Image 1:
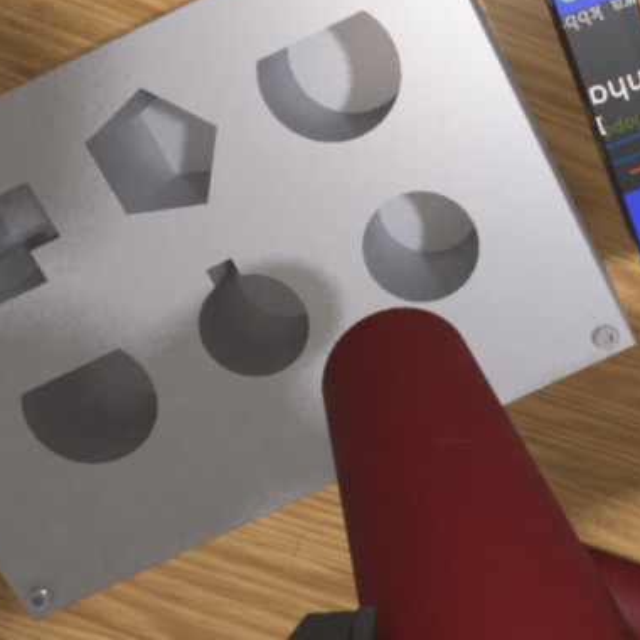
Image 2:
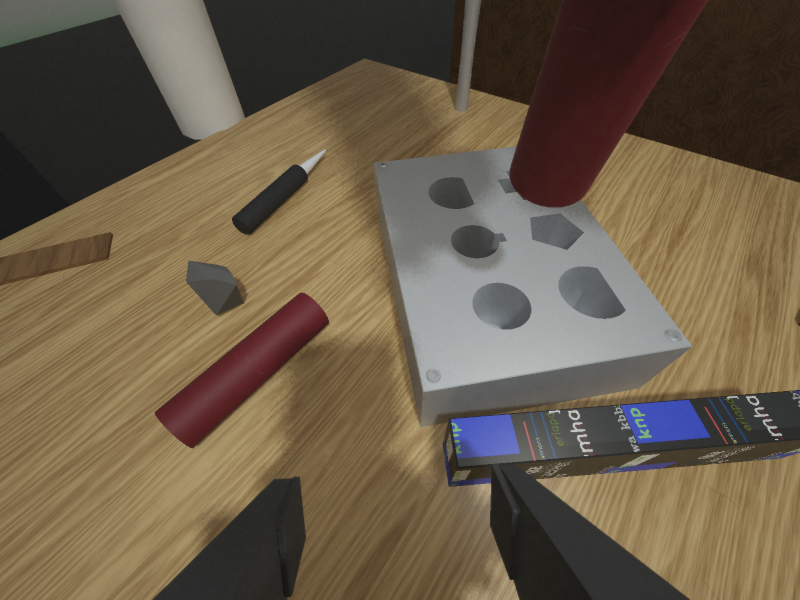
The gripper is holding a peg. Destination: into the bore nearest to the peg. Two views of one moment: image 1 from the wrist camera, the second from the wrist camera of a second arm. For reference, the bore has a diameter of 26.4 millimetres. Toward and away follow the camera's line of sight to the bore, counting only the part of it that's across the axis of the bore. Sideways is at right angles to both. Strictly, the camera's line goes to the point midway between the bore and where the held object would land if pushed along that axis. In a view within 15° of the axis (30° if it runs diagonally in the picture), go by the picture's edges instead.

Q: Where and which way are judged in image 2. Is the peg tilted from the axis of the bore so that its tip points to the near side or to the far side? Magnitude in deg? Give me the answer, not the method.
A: 13° to the far side
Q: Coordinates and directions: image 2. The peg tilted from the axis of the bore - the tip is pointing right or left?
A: left
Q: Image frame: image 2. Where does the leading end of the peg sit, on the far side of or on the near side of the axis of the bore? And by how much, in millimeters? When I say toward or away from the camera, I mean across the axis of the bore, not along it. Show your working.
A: Image 2: tip at [549, 175], bore at [501, 305]
Image 1: tip at [398, 379], bore at [421, 247]
Let g be the gap along the axis, d the offset away from image 2's camera, and s the offset to the right in image 2
s ≈ 0.8 mm
In image 2 it looks 41.6 mm out along the axis: 0.62 g + 0.78 d = 41.6
In image 1 it looks 0.3 mm across the axis (right is positive): -1.0 d - 0.04 s = 0.3
Solving: g = 67.5 mm, d = -0.3 mm
=> 0.3 mm to the near side
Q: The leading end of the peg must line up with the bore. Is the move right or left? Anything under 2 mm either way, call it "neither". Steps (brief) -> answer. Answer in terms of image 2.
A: Tip at [549, 175], bore at [501, 305]
Gap along the axis ≈ 67.1 mm
Pushed straight in, it lands at [503, 306]
Its miss has a component of 1.9 px right
Scale that way ≈ 2.29 px/mm
Offset = 1.9 / 2.29 = 0.8 mm
=> neither
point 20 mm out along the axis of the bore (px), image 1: [415, 278]
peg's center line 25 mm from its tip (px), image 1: [426, 455]
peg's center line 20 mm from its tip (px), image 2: [575, 118]
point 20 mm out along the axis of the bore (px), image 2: [511, 276]
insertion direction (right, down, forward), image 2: [0.02, 0.60, 0.80]
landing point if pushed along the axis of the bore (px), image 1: [422, 244]
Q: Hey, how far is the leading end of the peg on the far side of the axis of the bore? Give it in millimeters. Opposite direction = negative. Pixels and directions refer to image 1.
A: -0.9
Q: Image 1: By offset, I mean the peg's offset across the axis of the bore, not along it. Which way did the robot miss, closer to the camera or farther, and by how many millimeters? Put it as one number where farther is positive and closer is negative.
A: -0.9 mm
